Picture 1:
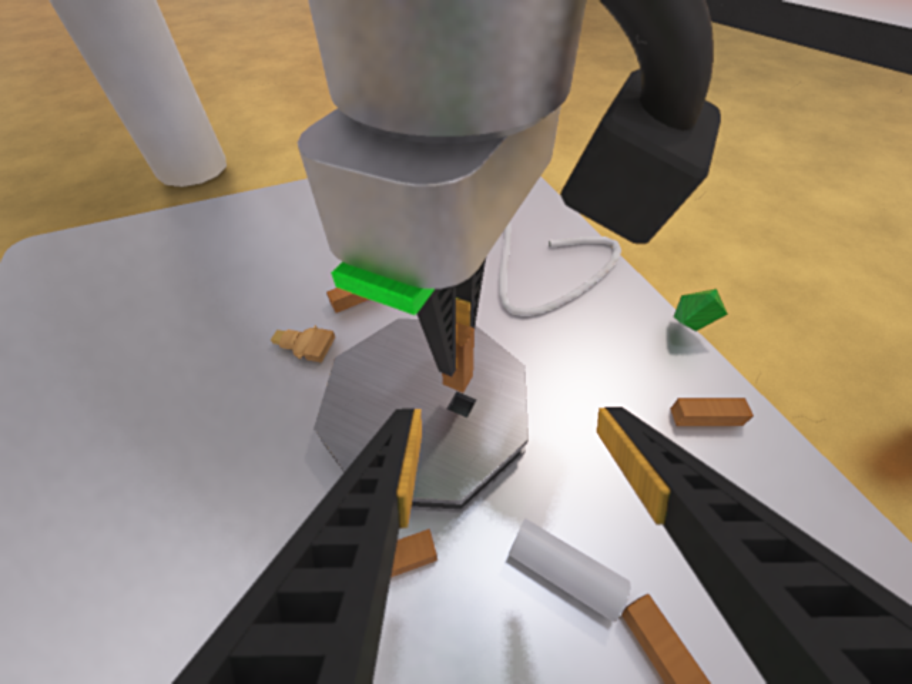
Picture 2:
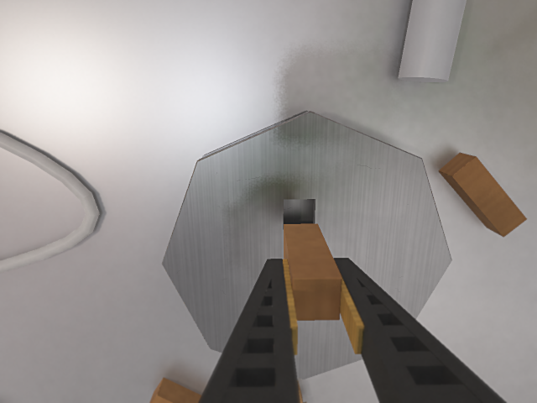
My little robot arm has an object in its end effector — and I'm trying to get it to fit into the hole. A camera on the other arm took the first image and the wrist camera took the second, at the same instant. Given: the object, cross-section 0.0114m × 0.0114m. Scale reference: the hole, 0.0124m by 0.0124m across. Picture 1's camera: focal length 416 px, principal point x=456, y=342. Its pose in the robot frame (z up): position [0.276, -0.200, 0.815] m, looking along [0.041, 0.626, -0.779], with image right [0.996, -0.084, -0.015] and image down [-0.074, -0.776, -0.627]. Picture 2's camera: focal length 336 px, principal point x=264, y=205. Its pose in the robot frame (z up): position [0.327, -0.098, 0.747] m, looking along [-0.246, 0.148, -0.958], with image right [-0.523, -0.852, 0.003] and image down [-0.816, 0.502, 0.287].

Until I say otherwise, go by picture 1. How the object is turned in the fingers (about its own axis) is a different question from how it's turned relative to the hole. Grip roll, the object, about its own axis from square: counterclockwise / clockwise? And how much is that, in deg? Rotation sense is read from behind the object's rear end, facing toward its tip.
0°
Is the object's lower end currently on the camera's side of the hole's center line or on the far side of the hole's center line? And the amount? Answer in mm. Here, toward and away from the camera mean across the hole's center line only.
far side, 2.5 mm
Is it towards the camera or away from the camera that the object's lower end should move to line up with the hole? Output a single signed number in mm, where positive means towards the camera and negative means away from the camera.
2.5
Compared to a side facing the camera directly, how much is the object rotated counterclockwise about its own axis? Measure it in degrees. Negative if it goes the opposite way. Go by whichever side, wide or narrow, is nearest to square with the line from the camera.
-27
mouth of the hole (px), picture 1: x=461, y=404
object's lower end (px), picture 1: x=458, y=380
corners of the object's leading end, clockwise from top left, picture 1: x=452, y=368, x=473, y=376, x=463, y=393, x=442, y=385
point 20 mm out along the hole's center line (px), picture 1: x=461, y=383
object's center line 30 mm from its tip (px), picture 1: x=457, y=342
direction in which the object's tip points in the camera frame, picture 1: [0.01, 0.63, 0.78]
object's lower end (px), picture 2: x=300, y=239
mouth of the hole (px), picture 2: x=299, y=214
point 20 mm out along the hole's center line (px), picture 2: x=305, y=233
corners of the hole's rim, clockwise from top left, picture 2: x=283, y=199, x=315, y=199, x=314, y=229, x=283, y=229
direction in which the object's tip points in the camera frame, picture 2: [0.00, -0.29, 0.96]
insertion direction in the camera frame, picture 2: [0.00, -0.29, 0.96]
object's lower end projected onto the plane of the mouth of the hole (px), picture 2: x=295, y=221
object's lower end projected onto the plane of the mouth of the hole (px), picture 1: x=458, y=400
